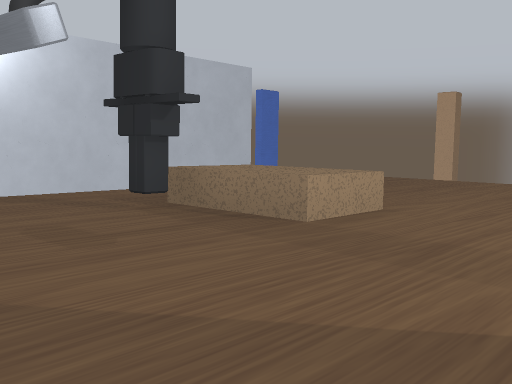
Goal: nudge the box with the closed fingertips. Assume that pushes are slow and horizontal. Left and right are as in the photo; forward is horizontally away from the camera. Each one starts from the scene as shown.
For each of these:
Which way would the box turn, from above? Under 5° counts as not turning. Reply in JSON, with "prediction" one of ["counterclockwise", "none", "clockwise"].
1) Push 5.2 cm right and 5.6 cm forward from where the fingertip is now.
{"prediction": "clockwise"}
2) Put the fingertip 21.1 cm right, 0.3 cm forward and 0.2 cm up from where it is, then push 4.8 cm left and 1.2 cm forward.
{"prediction": "none"}
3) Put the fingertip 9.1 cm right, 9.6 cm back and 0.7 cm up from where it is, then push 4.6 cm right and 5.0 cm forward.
{"prediction": "counterclockwise"}
